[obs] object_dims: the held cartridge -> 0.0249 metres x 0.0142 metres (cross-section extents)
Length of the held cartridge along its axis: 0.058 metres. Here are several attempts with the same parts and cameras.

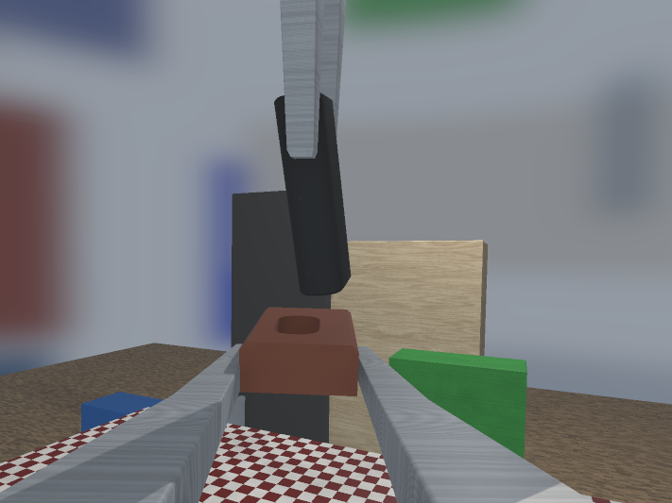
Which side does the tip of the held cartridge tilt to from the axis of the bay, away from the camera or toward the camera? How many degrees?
5.0° away
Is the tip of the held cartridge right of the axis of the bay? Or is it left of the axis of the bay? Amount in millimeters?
10 mm right
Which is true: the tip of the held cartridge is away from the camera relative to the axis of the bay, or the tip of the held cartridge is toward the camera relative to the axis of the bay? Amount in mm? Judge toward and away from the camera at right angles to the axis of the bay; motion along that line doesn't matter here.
15 mm toward
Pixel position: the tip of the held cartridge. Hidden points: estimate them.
(326, 285)
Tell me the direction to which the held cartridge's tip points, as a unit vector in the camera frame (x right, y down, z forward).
[0.12, 0.96, 0.24]

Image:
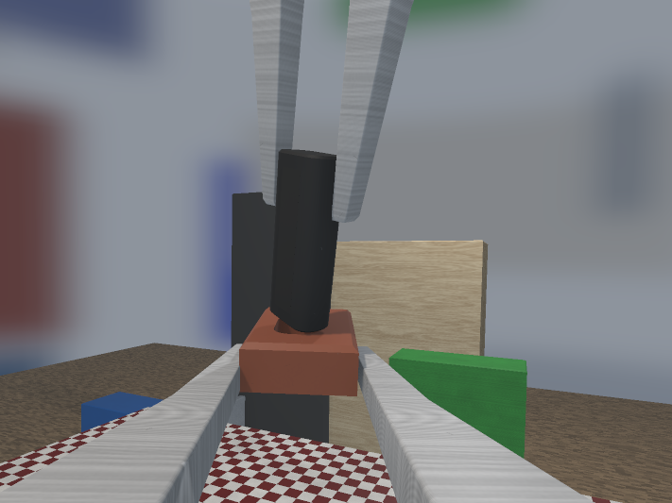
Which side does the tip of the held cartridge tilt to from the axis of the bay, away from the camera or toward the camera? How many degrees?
10.5° away
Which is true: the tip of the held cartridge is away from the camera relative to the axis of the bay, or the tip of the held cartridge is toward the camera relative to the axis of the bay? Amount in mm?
3 mm toward
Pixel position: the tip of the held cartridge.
(298, 318)
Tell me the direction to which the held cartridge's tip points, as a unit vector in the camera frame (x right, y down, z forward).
[-0.08, 0.94, 0.33]

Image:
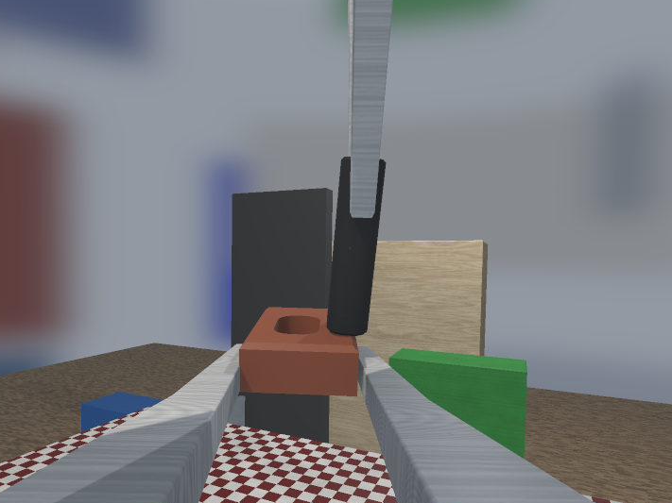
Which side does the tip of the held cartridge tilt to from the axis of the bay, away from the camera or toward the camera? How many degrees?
4.2° away
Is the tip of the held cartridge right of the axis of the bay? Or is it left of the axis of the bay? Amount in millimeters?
18 mm right
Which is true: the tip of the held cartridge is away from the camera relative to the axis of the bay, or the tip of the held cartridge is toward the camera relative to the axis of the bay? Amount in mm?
3 mm toward
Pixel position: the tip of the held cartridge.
(346, 324)
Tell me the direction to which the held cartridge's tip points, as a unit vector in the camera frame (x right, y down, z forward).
[-0.08, 0.97, 0.23]

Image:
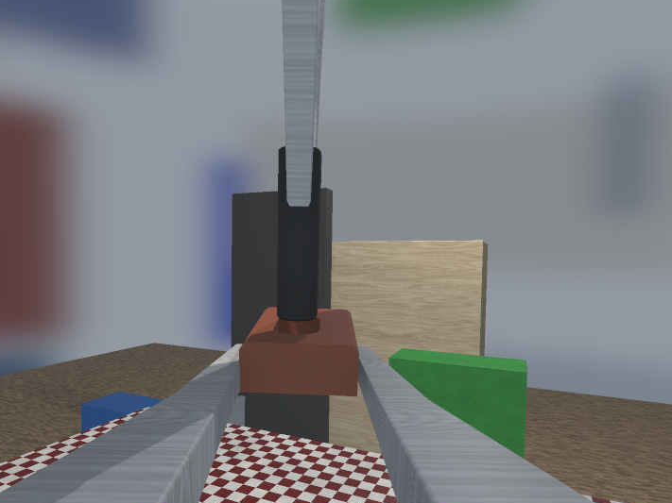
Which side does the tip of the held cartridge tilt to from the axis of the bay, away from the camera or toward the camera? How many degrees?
0.0°
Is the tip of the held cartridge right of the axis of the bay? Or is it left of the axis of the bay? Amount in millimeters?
0 mm
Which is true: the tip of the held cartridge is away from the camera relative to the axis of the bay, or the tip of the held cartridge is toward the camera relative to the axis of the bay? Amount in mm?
0 mm
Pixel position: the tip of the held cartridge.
(298, 313)
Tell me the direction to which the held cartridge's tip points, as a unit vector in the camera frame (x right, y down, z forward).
[-0.02, 0.99, 0.16]

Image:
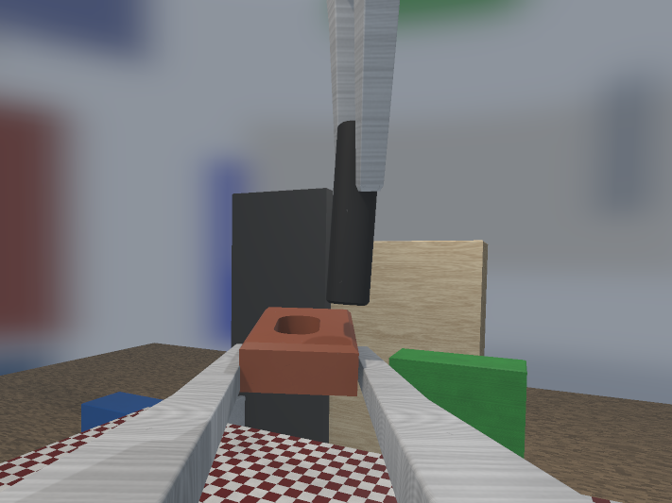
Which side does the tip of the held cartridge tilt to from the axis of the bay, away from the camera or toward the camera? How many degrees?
7.3° toward
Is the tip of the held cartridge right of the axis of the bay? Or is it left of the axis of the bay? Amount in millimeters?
18 mm right
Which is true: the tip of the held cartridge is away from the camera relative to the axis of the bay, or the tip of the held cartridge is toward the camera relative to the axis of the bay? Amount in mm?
10 mm toward
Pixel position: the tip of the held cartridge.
(348, 302)
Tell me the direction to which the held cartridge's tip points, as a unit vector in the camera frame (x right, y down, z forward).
[-0.07, 1.00, 0.03]

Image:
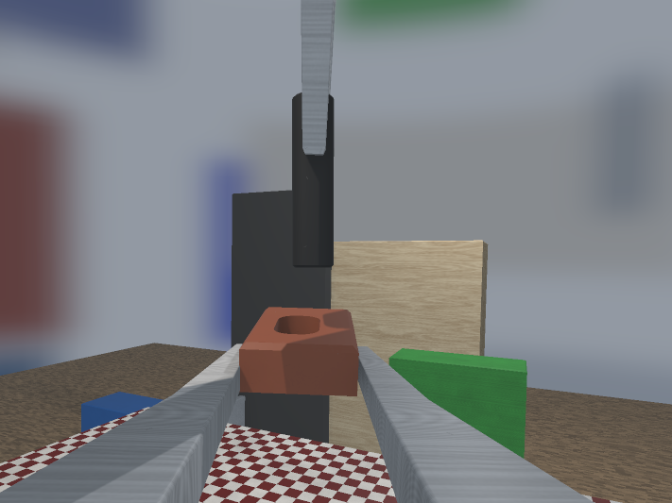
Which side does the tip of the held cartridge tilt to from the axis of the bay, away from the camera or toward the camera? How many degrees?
6.5° toward
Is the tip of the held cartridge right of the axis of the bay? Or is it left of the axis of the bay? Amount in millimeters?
5 mm right
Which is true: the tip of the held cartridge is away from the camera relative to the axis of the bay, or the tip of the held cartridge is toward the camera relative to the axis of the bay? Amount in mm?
1 mm toward
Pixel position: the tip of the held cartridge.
(313, 267)
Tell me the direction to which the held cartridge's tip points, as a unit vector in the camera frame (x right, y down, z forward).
[0.00, 1.00, 0.04]

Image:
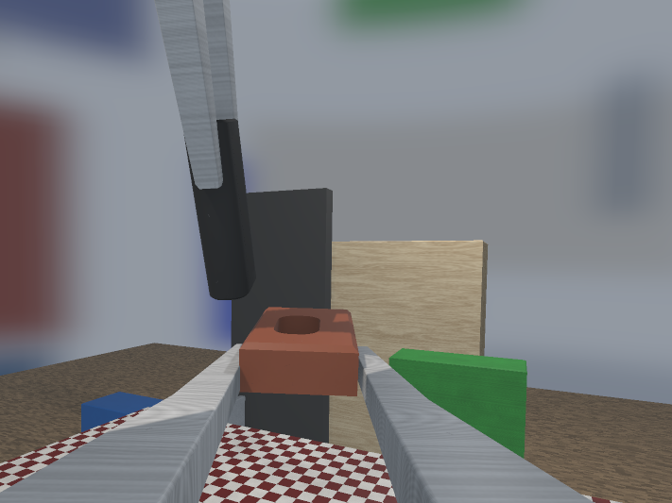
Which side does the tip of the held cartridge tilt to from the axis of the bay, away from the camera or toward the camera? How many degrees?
11.4° away
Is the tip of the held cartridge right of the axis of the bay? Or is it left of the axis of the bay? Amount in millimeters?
23 mm left
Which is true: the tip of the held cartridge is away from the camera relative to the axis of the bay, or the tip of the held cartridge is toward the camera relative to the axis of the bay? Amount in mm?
3 mm away
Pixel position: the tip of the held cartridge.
(234, 287)
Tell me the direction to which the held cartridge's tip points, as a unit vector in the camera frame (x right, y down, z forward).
[0.07, 0.93, 0.36]

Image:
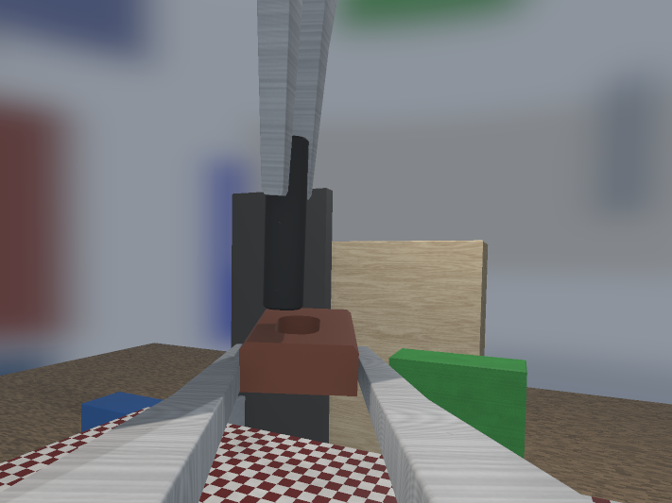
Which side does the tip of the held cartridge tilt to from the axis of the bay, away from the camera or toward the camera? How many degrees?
2.0° toward
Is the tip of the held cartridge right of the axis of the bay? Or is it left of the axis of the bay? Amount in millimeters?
5 mm left
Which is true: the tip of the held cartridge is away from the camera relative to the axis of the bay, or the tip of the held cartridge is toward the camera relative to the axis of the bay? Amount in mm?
0 mm
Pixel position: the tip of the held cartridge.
(283, 304)
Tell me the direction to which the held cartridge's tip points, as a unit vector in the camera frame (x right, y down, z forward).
[-0.04, 0.99, 0.12]
